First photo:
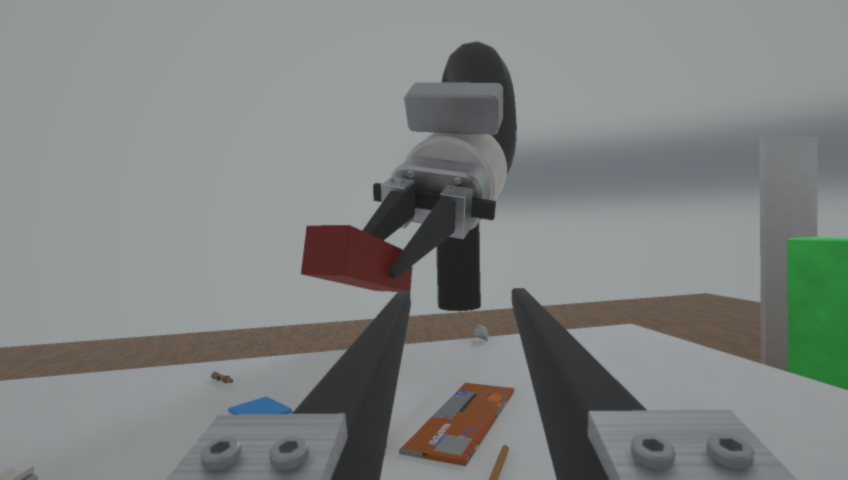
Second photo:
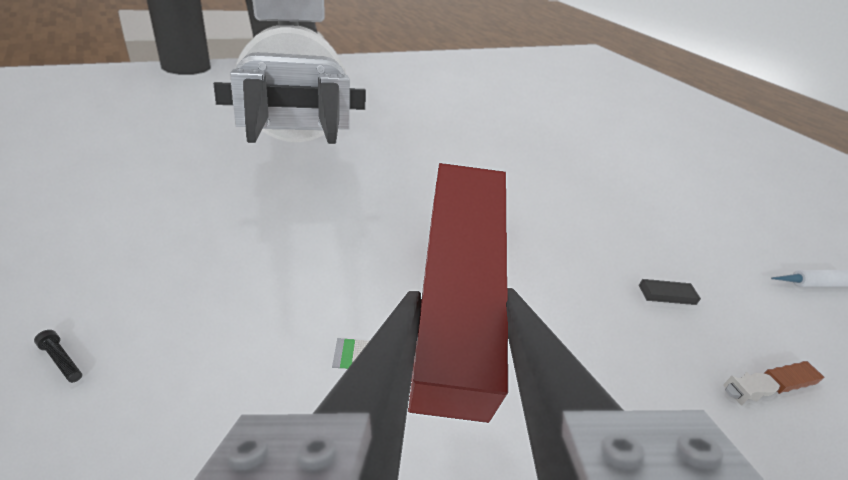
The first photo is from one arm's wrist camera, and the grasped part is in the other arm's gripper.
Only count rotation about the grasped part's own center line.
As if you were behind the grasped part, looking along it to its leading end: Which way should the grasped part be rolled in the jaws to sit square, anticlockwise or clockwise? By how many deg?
Anticlockwise, 9°
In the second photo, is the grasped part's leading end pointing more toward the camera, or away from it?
Away
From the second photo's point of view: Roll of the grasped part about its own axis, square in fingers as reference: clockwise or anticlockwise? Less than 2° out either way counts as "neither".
Clockwise
